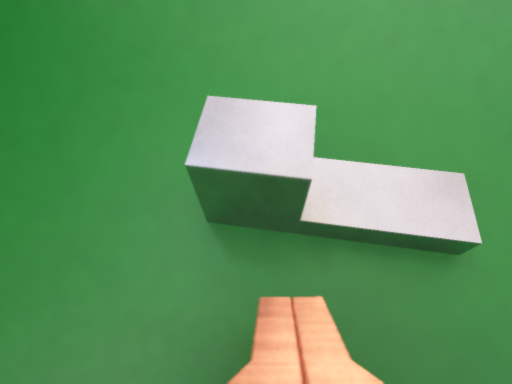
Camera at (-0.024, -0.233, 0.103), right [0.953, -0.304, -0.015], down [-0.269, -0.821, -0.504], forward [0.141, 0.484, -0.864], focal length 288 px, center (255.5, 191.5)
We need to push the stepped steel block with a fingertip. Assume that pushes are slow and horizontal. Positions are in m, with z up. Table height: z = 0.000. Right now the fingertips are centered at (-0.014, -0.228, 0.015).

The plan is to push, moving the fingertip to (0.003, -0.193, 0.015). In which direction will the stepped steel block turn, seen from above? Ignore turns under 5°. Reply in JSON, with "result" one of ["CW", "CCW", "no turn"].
{"result": "no turn"}
